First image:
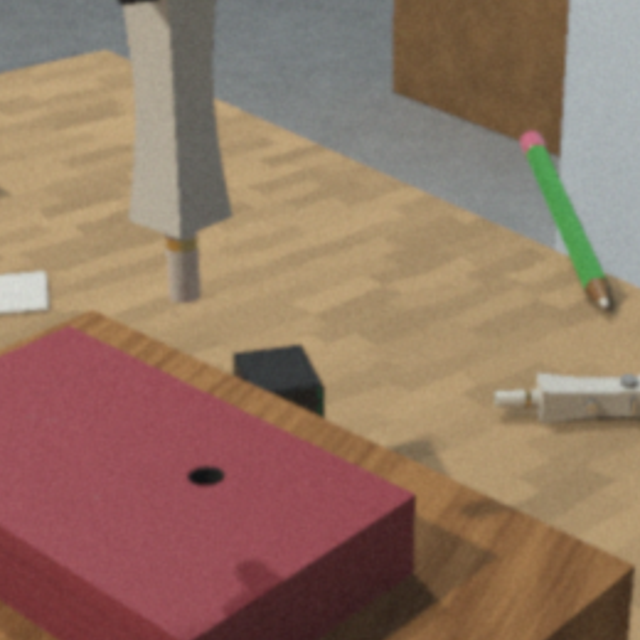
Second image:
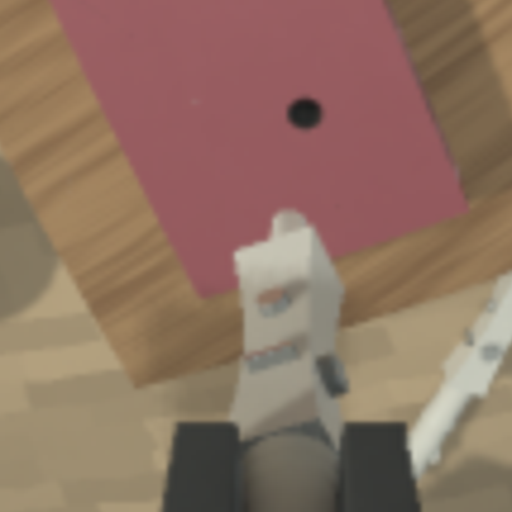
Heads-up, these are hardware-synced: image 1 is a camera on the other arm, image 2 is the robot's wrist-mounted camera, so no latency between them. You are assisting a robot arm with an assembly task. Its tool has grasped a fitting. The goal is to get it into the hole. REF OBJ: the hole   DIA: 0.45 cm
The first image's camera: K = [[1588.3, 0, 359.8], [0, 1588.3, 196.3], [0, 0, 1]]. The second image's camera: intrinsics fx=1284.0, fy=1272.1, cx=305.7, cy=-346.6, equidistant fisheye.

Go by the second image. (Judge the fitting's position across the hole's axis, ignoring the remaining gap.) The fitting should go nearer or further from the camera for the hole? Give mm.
Nearer, 0.9 mm.
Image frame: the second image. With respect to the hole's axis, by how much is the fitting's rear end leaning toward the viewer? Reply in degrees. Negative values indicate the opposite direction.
1.5
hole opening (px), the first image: (206, 476)
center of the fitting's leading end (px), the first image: (185, 296)
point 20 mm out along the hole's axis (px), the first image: (201, 341)
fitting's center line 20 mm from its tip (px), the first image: (177, 144)
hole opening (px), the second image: (305, 114)
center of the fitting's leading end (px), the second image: (289, 224)
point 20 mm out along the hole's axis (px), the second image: (308, 186)
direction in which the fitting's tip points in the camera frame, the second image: [-0.01, -0.07, 1.00]
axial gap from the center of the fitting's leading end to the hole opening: 27.2 mm
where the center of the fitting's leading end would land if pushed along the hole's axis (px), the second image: (288, 120)
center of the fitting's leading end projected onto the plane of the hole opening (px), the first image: (192, 483)
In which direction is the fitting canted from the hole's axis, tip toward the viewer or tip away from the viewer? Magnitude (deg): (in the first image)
1.3° toward
